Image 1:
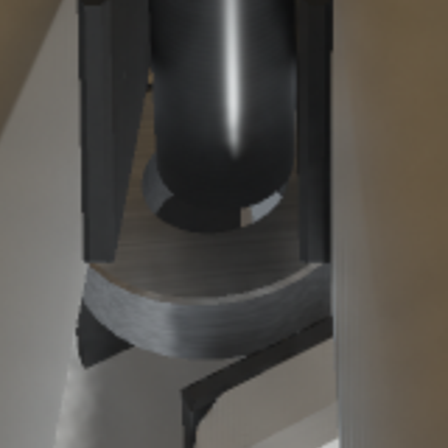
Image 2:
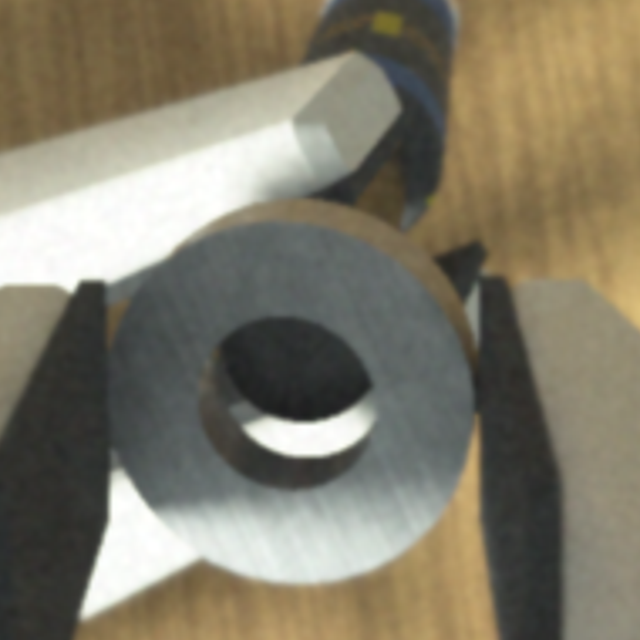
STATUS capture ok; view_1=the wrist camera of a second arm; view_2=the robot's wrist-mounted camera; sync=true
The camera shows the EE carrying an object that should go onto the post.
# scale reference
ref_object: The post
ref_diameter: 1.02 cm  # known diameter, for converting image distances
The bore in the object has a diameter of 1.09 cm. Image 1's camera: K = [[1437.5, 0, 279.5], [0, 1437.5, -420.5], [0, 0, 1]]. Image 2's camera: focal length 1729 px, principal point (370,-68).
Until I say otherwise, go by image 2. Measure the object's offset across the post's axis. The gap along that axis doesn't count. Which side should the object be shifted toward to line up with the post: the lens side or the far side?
the lens side

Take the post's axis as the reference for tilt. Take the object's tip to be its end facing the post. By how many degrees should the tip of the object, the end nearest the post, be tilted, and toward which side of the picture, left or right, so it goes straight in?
5° to the left
